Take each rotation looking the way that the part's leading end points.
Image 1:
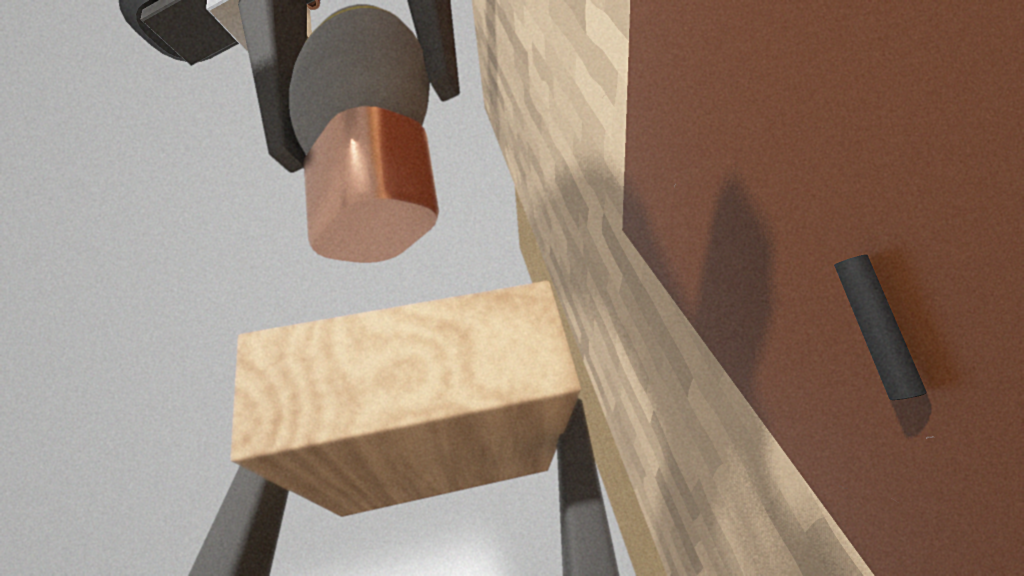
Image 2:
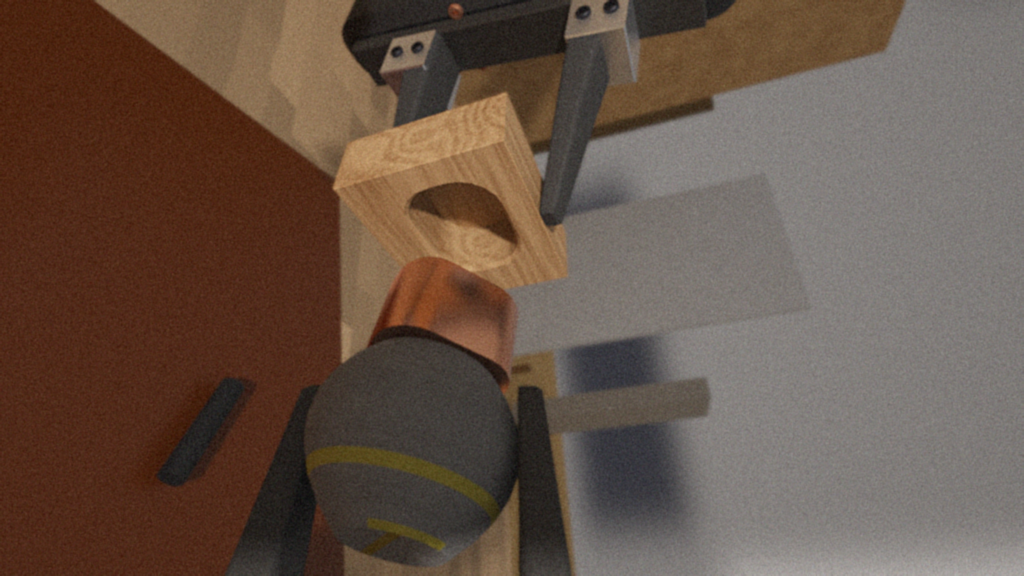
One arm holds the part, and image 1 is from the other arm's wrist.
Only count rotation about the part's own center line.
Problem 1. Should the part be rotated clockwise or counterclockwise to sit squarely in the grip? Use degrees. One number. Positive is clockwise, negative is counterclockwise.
-32.4
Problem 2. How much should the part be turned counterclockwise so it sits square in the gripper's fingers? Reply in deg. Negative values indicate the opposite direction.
32.4
